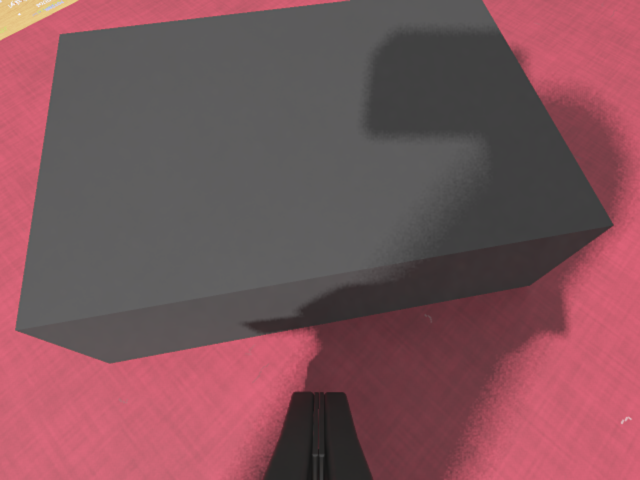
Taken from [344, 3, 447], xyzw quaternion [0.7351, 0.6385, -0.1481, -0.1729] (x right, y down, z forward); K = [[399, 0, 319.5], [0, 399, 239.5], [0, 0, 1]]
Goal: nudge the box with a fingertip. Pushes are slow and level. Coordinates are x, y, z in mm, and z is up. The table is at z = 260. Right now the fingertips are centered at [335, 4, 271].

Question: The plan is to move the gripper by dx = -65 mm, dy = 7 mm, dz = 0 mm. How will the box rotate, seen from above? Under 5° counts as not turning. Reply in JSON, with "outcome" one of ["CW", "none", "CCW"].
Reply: {"outcome": "none"}

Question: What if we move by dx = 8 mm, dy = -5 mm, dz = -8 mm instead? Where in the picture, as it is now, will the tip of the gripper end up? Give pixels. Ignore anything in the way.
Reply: [309, 436]

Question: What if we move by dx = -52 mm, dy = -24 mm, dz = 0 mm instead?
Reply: [252, 298]

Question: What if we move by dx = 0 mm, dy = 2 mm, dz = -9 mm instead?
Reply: [322, 413]

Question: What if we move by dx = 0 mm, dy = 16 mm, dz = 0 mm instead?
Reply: [357, 406]
